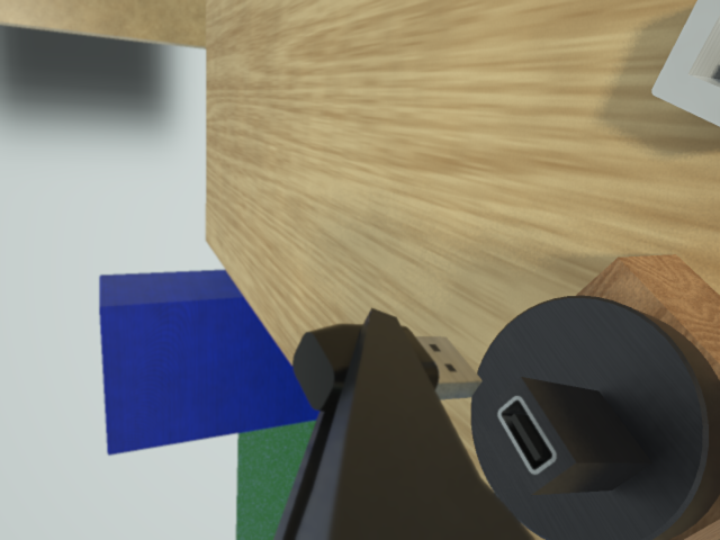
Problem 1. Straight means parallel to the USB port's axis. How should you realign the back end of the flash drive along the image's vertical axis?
Tilt it up
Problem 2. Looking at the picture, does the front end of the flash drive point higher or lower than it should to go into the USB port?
higher
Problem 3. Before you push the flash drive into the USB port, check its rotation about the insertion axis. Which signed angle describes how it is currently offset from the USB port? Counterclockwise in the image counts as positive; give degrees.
+8°
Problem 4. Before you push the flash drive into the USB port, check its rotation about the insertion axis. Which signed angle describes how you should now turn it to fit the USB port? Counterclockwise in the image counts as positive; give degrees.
-8°
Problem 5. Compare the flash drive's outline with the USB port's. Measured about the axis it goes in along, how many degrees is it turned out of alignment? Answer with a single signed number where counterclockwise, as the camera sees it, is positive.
+8 degrees
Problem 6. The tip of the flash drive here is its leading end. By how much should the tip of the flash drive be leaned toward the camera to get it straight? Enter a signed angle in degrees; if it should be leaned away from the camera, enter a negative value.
-4°
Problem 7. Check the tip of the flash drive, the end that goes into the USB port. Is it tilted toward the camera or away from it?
Toward the camera
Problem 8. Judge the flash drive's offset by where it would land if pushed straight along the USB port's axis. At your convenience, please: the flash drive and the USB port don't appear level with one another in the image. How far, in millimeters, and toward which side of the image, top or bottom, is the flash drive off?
Toward the top, 11.0 mm
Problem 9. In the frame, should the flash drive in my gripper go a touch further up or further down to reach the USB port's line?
down
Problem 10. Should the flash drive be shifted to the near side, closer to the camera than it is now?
Yes
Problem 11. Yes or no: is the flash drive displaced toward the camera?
No
